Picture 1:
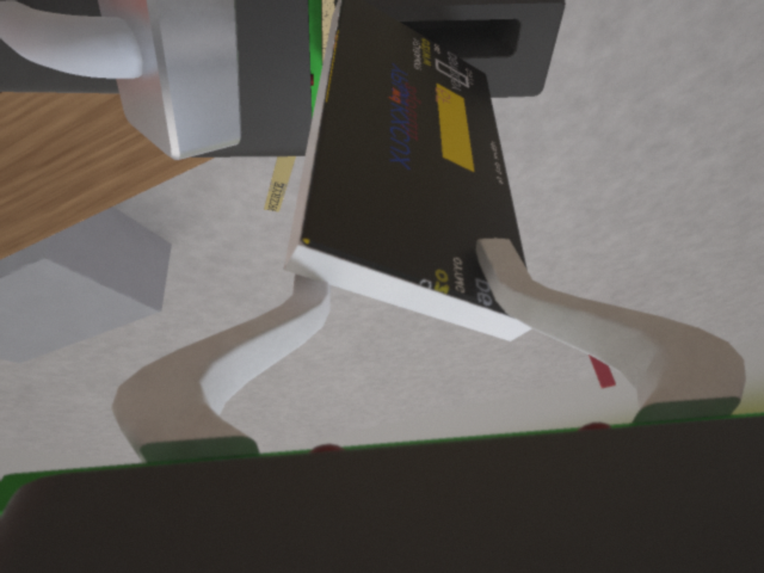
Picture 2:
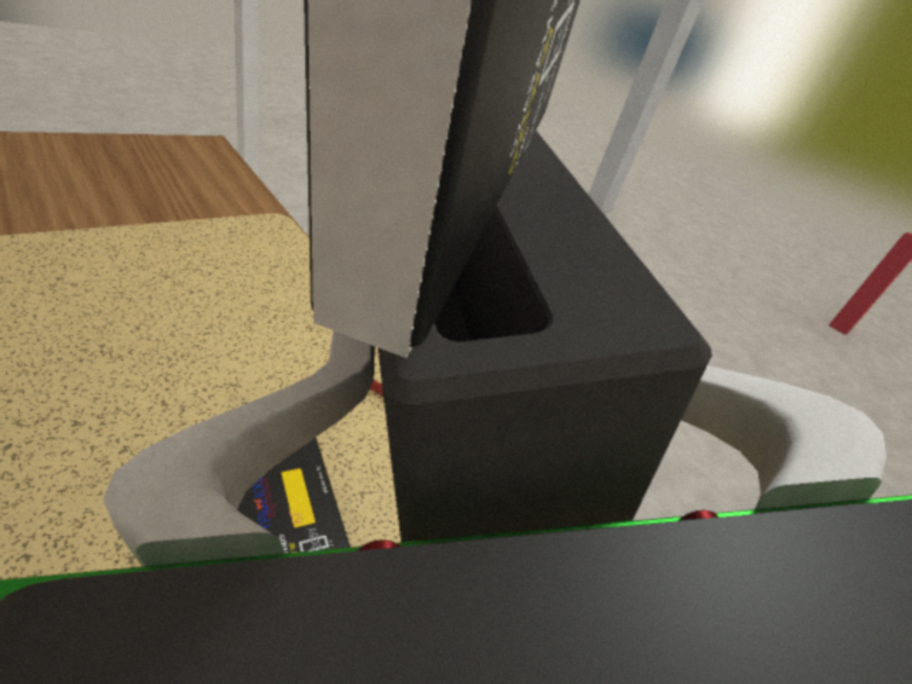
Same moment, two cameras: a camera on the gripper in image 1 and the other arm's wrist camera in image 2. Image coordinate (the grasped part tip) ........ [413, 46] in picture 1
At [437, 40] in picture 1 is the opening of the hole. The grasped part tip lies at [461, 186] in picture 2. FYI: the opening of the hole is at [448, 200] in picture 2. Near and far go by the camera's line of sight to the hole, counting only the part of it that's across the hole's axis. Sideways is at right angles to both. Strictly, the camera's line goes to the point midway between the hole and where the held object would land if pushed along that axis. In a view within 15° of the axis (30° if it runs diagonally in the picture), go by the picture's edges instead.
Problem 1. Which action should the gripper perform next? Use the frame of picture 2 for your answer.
Swing the grasped part's back end 9.9° left and 4.4° away from the camera, pivoting on its tip. Turn it 28.1° counterclockwise, as seen from its back end. Shift the grasped part 0.2 cm left and 1.0 cm away from the camera. Then slide it straight in.
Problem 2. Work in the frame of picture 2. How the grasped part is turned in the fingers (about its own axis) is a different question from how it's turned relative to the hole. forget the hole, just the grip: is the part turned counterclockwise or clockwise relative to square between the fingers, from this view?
clockwise
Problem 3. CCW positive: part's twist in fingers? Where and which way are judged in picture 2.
-27.6°
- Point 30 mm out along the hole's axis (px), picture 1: [452, 69]
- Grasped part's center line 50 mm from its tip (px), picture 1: [416, 128]
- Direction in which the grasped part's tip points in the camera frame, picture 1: [0.02, -0.82, 0.57]
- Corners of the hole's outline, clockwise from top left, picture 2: [387, 127], [453, 124], [555, 328], [439, 341]
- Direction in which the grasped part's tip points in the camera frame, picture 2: [-0.19, 0.67, 0.72]
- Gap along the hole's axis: 0.7 cm
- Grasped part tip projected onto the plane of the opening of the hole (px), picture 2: [460, 235]
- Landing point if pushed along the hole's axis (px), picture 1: [410, 40]
